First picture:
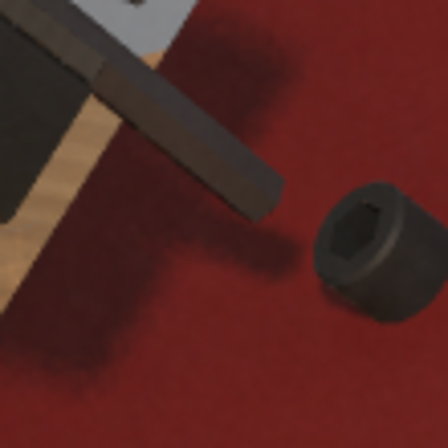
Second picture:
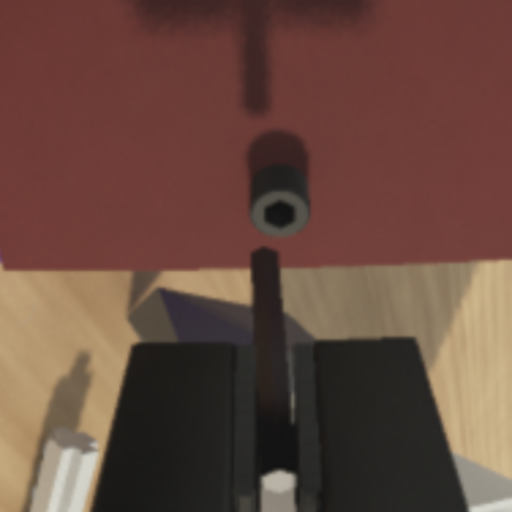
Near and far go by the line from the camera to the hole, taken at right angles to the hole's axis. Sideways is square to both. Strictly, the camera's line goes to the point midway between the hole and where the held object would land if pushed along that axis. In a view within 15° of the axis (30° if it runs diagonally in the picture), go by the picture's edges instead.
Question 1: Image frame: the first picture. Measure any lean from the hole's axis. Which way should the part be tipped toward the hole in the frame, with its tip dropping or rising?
rising
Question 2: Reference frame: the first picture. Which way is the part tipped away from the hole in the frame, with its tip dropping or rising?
dropping
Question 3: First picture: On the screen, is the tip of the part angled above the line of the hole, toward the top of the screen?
No
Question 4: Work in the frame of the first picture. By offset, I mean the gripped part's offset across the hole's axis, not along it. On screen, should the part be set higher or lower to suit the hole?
higher
